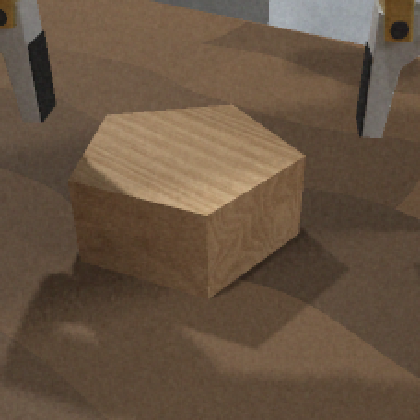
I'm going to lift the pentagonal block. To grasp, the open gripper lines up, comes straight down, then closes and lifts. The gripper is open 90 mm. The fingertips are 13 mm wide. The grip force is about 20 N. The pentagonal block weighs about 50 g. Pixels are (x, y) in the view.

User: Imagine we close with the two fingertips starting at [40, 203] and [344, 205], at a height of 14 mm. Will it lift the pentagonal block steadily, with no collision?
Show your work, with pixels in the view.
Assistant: Way in: clear.
The fingers overlap it by 13 mm from their tips.
Width at the pads: 65 mm
Once gripped, the pads press on it head-on.
Weight: about 50 g
Center of mass: [185, 189], 9 mm horizontally from the middle of where it's gripped
The pads can hold that.
Answer: Yes.
